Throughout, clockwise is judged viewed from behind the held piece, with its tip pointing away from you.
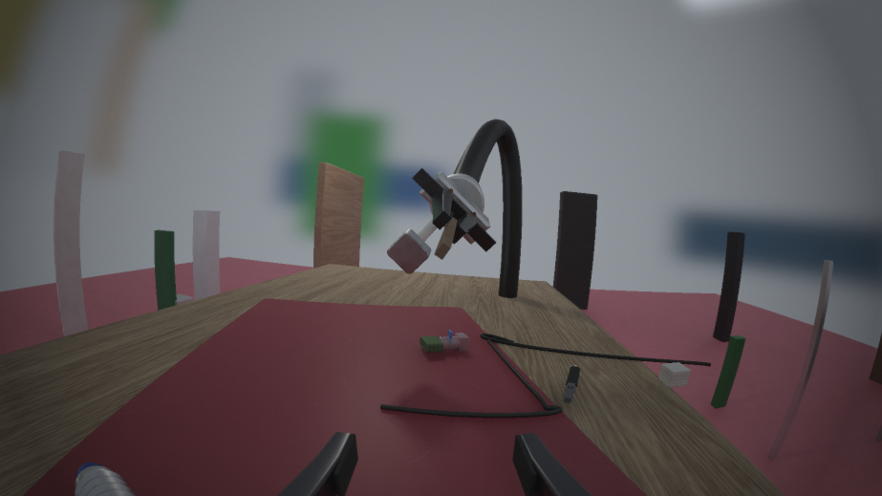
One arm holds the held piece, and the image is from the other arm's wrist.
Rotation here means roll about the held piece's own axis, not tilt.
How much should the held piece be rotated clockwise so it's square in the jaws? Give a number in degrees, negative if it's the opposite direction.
-11
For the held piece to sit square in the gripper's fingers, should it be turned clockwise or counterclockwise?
counterclockwise
